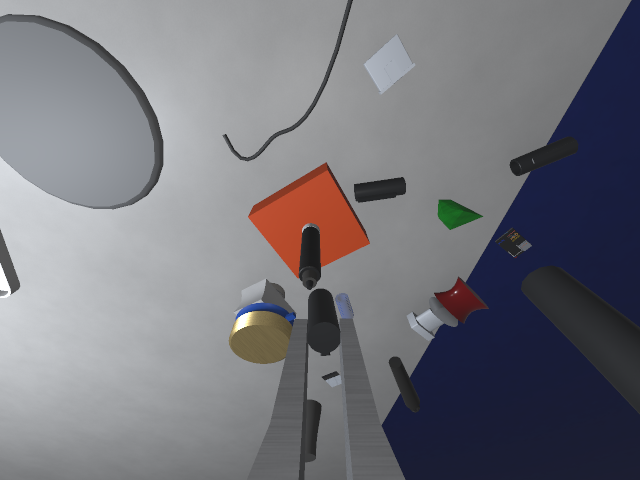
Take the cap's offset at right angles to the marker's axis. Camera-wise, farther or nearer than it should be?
Farther

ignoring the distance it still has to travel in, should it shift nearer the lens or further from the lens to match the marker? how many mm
nearer the lens, 2.1 mm

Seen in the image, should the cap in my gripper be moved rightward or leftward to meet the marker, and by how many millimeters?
Leftward, 6.8 mm

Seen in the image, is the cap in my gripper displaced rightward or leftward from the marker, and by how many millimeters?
Rightward, 6.8 mm

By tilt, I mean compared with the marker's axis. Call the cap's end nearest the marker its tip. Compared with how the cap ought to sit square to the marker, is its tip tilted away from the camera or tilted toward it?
Away from the camera
